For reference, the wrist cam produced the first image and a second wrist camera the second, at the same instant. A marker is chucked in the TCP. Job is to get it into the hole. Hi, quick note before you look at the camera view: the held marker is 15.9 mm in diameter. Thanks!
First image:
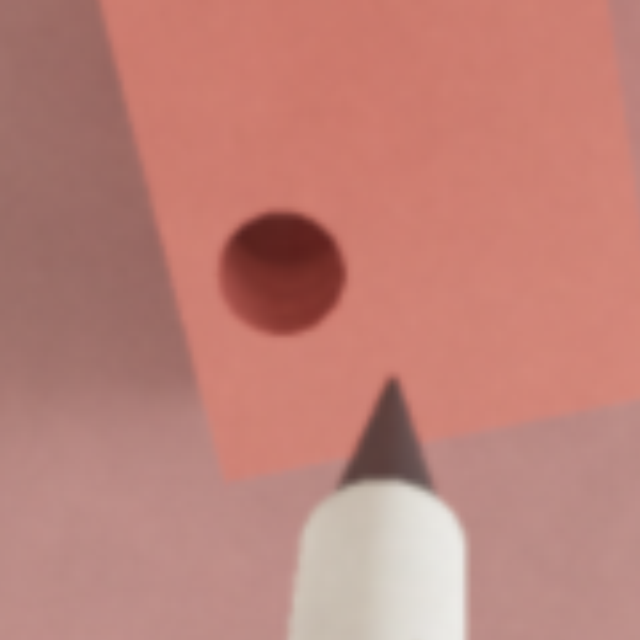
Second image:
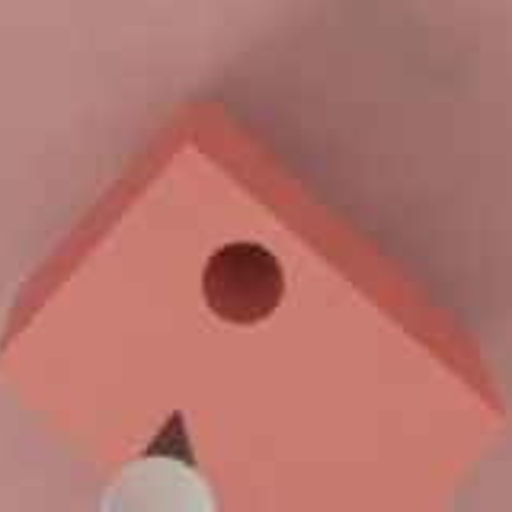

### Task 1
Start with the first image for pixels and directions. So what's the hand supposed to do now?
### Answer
Swing the marker's back end 3 deg right and 8 deg towards the camera, pivoting on its leading end. Move the marker 13.1 mm left and 1.9 mm towards the camera. Then guide it straight in.
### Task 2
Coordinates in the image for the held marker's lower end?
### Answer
(393, 381)
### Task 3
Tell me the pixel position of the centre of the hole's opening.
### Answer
(281, 274)
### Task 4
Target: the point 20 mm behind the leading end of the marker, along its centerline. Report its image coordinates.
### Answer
(387, 471)
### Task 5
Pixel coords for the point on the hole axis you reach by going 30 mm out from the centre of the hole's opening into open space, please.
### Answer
(276, 351)
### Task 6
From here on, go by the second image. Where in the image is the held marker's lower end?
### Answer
(176, 414)
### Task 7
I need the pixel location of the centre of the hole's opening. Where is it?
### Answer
(243, 283)
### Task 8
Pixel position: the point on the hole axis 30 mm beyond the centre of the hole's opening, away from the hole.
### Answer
(245, 360)
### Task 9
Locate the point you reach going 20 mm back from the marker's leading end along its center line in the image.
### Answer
(167, 467)
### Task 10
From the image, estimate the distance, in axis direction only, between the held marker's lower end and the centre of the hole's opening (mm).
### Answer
35.3
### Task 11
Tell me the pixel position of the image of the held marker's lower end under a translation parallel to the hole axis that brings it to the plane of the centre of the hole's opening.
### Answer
(183, 316)
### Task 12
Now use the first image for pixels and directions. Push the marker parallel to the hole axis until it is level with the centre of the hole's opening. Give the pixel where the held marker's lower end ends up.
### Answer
(384, 287)
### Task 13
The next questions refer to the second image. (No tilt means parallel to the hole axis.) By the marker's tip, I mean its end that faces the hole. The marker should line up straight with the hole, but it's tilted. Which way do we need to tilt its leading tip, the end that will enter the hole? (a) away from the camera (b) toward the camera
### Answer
b
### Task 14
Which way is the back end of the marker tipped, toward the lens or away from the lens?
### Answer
Toward the lens
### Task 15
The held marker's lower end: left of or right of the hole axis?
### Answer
Left
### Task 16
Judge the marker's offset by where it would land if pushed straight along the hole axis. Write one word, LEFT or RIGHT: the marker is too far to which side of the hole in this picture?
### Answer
LEFT
